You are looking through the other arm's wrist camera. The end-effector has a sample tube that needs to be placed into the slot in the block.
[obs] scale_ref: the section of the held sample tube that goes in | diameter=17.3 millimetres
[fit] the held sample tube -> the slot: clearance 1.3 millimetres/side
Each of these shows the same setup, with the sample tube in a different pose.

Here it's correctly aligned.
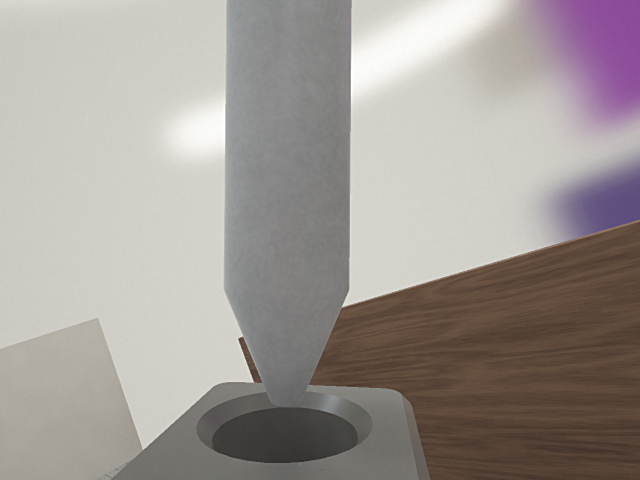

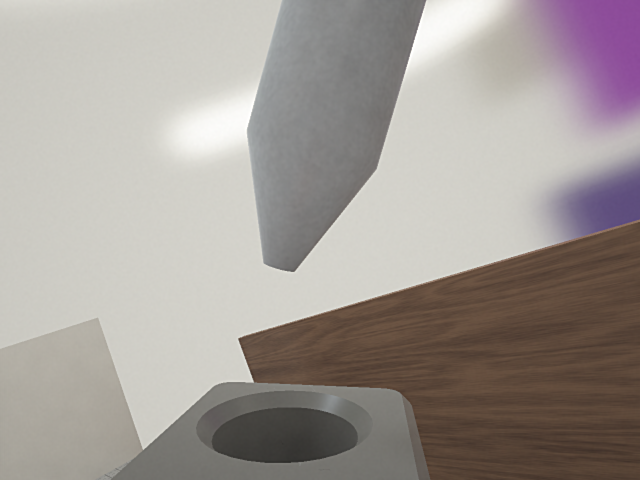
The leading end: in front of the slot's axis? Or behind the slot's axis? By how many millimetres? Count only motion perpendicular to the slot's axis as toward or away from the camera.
3 mm in front
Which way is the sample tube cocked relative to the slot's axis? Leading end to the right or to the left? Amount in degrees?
15° left
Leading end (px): (279, 266)
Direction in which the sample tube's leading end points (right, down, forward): [-0.28, 0.96, 0.06]
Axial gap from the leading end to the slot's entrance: 21 mm

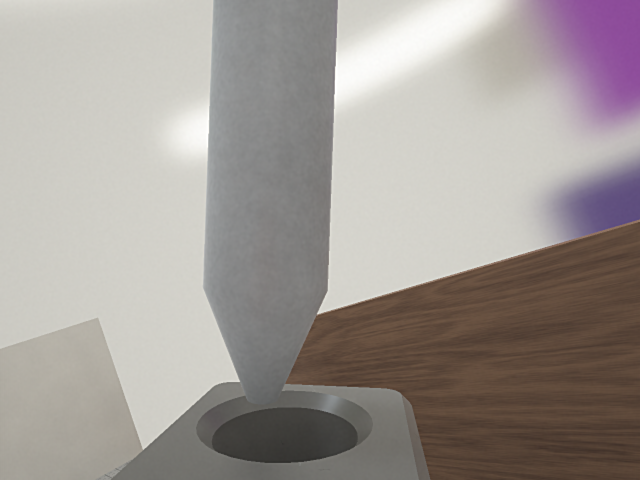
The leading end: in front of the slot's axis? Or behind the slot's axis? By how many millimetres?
1 mm behind
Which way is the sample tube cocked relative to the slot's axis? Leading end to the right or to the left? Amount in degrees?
2° left
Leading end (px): (262, 398)
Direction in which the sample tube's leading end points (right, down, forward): [-0.04, 1.00, 0.00]
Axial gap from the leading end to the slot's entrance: 3 mm

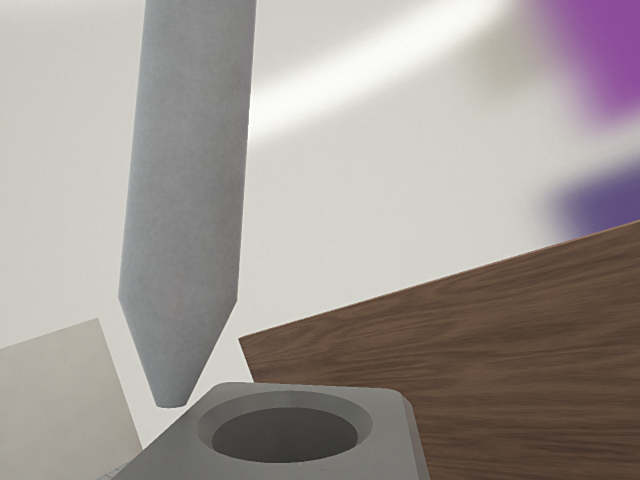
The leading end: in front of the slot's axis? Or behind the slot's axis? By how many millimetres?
8 mm behind
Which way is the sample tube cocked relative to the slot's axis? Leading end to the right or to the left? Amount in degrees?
3° left
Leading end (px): (171, 404)
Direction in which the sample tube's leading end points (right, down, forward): [-0.04, 0.99, -0.11]
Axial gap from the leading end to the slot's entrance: 0 mm

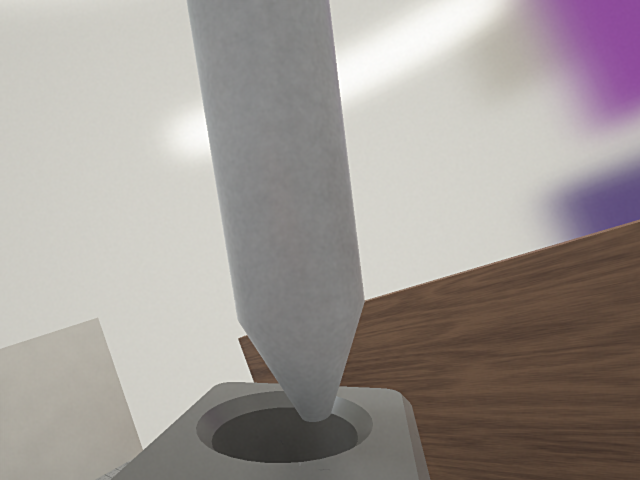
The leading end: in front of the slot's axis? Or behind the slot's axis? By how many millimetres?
1 mm behind
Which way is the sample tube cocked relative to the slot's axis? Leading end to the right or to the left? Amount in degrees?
8° right
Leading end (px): (316, 413)
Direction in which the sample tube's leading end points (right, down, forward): [0.13, 0.98, 0.13]
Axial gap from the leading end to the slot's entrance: 1 mm

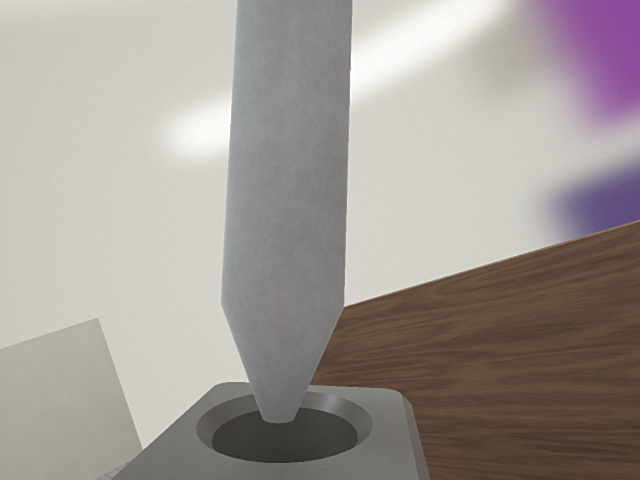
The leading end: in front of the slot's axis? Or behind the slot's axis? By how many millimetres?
0 mm
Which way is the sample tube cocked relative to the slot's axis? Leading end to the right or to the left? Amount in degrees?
2° left
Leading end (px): (278, 418)
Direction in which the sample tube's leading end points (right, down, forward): [-0.03, 0.99, -0.10]
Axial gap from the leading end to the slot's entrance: 0 mm

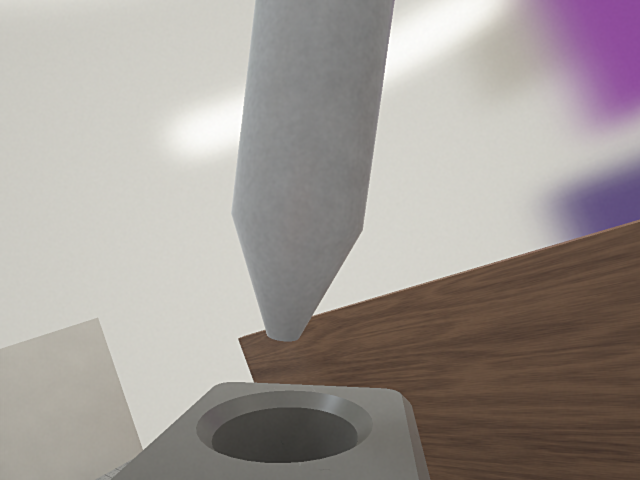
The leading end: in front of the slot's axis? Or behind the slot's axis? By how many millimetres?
2 mm in front
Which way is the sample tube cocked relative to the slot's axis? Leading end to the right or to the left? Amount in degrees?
7° left
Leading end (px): (283, 336)
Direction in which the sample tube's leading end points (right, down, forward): [-0.13, 0.99, 0.08]
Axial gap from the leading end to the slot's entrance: 12 mm

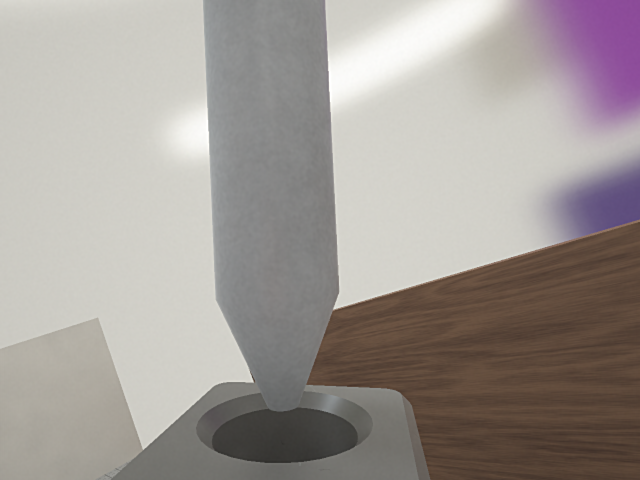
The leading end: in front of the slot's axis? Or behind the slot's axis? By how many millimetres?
1 mm behind
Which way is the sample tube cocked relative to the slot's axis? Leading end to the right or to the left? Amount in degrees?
3° right
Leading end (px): (283, 405)
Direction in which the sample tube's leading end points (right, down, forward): [0.05, 1.00, -0.02]
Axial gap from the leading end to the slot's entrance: 2 mm
